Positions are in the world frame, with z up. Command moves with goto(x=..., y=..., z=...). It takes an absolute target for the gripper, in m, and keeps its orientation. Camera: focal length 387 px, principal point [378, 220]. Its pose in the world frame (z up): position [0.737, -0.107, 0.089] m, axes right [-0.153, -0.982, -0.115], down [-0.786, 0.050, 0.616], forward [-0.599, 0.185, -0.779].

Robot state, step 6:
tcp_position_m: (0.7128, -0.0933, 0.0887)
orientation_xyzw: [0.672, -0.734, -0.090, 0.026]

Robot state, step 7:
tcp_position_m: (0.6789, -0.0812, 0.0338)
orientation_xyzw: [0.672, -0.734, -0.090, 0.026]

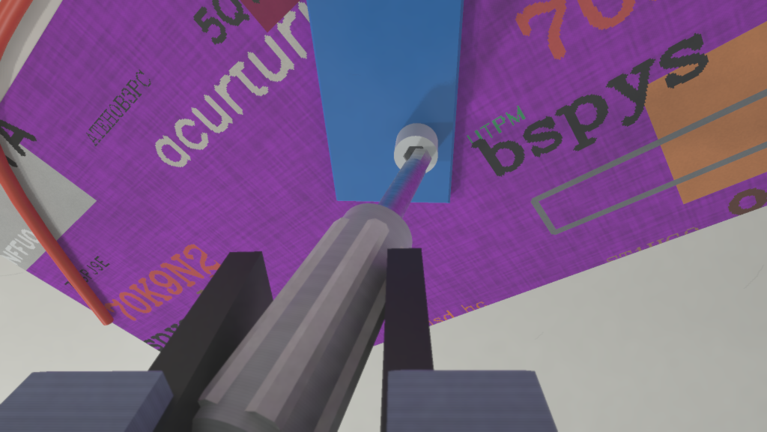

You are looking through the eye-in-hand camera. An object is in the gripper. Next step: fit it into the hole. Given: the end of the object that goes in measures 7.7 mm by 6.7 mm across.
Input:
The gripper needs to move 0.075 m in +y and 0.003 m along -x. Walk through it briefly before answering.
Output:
Now at (0.6789, -0.0812, 0.0338)
Move by (-0.0030, 0.0750, 0.0000)
x: 0.6789 - 0.0030 = 0.6759
y: -0.0812 + 0.0750 = -0.0062
z: 0.0338 + 0.0000 = 0.0338
Answer: goto(x=0.6759, y=-0.0062, z=0.0338)
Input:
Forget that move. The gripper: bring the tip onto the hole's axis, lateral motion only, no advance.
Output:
goto(x=0.6791, y=-0.0792, z=0.0338)
